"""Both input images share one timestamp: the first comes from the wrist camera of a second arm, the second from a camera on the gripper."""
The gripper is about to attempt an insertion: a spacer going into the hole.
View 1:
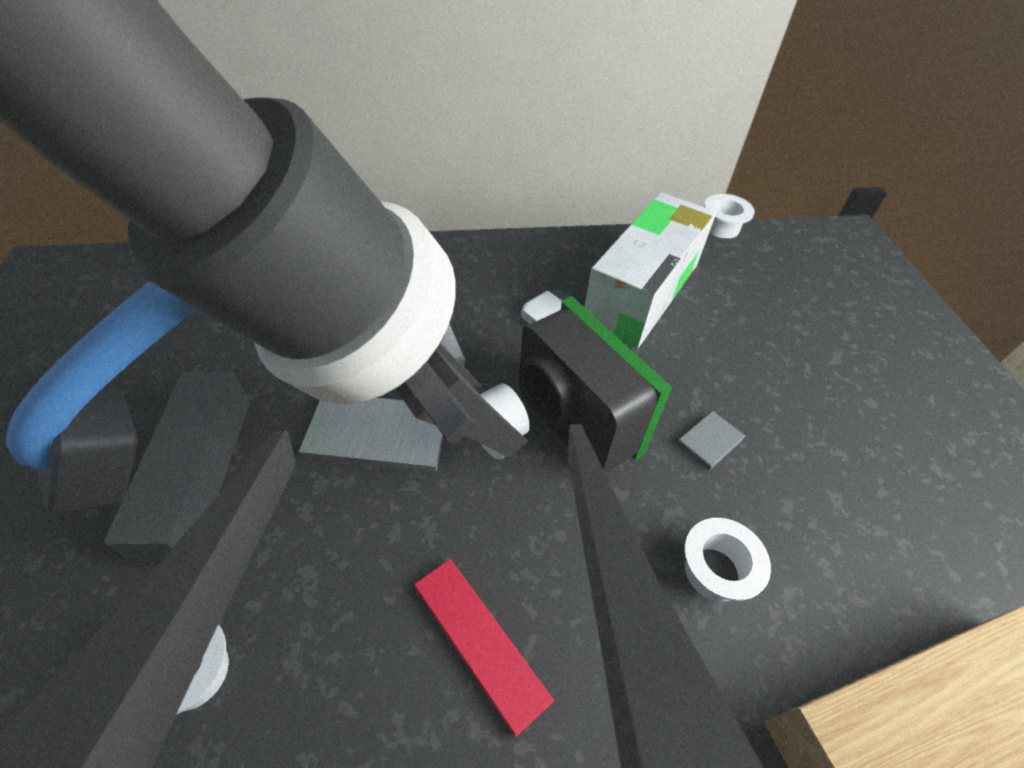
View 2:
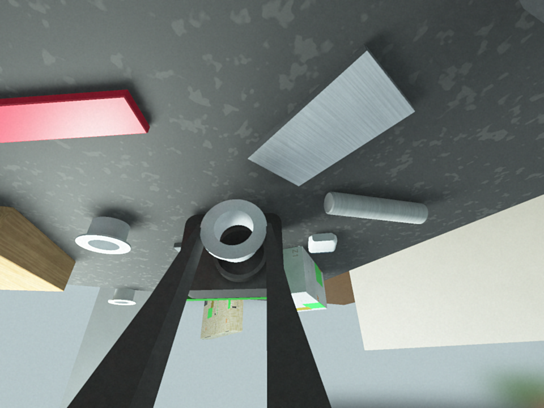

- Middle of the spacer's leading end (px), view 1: (512, 408)
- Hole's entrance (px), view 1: (541, 393)
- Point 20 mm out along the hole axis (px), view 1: (514, 407)
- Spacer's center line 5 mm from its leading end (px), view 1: (505, 412)
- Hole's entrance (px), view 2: (240, 251)
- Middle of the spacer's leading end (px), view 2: (237, 240)
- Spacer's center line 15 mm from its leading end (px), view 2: (234, 231)
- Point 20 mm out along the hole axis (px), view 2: (237, 241)
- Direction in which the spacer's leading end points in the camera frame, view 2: [0.00, 0.54, 0.84]
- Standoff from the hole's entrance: 21.1 mm
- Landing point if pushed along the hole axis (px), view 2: (240, 251)
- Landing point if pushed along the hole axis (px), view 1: (541, 393)
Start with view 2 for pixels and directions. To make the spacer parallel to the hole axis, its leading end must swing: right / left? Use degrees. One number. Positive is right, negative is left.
0
